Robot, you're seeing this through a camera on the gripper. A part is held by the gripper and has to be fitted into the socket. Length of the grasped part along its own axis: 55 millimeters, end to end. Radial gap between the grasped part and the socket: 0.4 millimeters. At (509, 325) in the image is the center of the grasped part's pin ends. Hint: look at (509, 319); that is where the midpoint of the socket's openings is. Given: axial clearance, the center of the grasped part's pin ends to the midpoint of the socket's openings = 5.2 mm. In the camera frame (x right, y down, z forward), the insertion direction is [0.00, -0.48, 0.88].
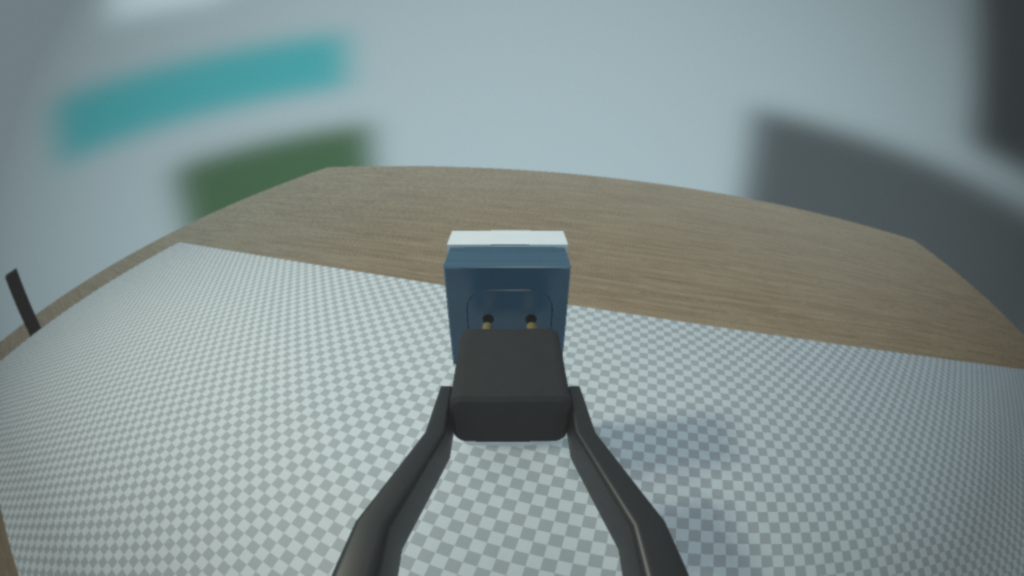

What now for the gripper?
It's lined up and straight, so push it straight in.
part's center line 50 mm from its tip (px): (510, 410)
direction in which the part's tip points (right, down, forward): [-0.01, -0.48, 0.88]
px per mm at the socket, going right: 2.3
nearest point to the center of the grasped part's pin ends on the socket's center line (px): (509, 325)
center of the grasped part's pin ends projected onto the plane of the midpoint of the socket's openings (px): (509, 319)
